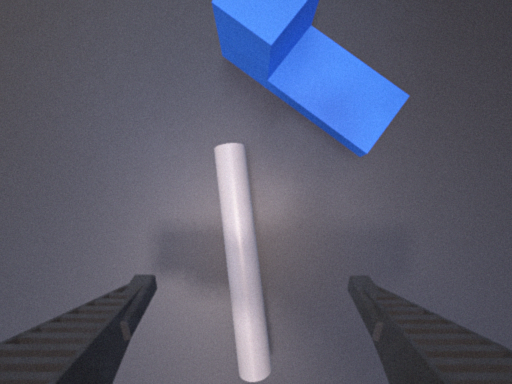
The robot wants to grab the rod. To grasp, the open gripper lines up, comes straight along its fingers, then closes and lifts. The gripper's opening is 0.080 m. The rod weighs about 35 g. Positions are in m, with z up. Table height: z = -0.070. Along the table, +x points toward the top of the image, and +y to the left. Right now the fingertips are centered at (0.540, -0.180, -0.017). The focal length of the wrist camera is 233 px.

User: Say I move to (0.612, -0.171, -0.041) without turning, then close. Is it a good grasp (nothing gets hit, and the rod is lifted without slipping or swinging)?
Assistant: No
